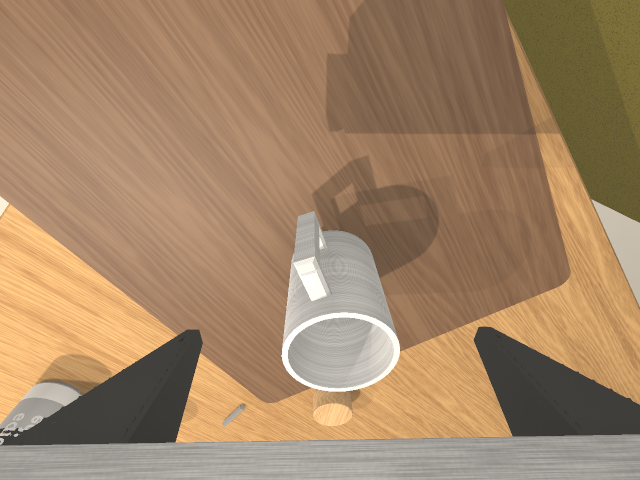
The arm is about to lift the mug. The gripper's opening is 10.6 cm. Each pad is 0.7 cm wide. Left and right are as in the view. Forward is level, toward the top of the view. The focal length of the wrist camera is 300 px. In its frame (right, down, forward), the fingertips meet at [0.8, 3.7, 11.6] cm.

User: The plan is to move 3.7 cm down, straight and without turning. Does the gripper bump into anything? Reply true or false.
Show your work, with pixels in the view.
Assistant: Path of the gripper's tip: [339, 334] to [334, 275]
Height above the table: 12.4 cm to 8.7 cm
Nothing is in the way.
Answer: false
